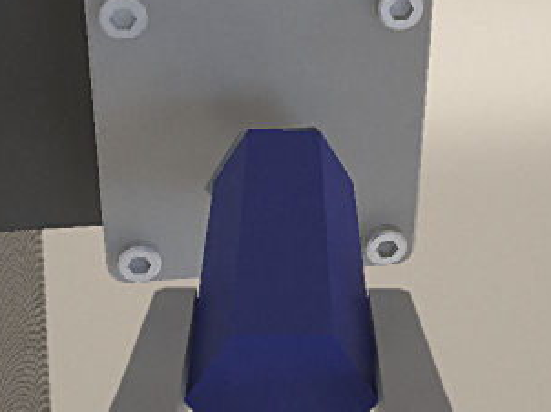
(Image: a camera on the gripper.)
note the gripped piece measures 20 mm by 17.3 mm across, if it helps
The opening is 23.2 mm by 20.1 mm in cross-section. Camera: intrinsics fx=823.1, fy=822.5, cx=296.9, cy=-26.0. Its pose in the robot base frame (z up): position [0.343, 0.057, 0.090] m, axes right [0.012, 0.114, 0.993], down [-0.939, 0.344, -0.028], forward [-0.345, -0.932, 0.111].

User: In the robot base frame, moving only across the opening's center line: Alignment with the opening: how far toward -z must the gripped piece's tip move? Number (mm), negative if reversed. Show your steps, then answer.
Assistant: Move to the right ≈ -0.9 mm, along [0.14, 0.00, 0.99]
Move further from the camera ≈ 7.6 mm, along [-0.99, 0.00, 0.14]
z: -0.9 × 0.99 + 7.6 × 0.14 = 0.2 mm
Answer: -0.2
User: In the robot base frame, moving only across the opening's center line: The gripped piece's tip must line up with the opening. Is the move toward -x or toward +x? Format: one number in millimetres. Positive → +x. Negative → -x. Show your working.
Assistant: Move to the right ≈ -0.9 mm, along [0.14, 0.00, 0.99]
Move further from the camera ≈ 7.6 mm, along [-0.99, 0.00, 0.14]
x: -0.9 × 0.14 + 7.6 × -0.99 = -7.6 mm
Answer: -7.6
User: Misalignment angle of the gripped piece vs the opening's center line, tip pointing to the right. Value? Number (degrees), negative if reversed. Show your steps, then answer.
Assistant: Tip at (283, 181)
30 mm back along its center line: (282, 347)
If it were straight, that would be at (310, 340)
The difference has a component of 29.4 px to the left
At about 9.18 px/mm, that's 29.4 / 9.18 = 3.2 mm
Its tail end leans asin(3.2 / 30) = 6° that way, so its tip points to the right
Answer: 6
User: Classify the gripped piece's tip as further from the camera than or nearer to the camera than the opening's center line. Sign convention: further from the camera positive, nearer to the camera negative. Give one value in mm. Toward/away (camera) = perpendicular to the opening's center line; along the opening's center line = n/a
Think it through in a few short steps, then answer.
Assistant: Tip at (283, 181), opening at (277, 184)
Gap along the axis ≈ 10.7 mm
Pushed straight in, it lands at (276, 142)
Its miss has a component of 41.5 px nearer to the camera
Scale that way ≈ 5.44 px/mm
Offset = 41.5 / 5.44 = 7.6 mm
Answer: -7.6
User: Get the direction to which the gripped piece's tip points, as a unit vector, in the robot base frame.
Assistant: [0.03, -0.99, 0.10]
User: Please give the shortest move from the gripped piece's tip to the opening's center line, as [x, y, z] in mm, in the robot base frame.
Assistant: [-7.7, 0.0, 0.2]
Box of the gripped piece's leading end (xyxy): [217, 129, 349, 230]
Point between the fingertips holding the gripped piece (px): (282, 306)
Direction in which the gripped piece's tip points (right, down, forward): [-0.01, -0.37, 0.93]
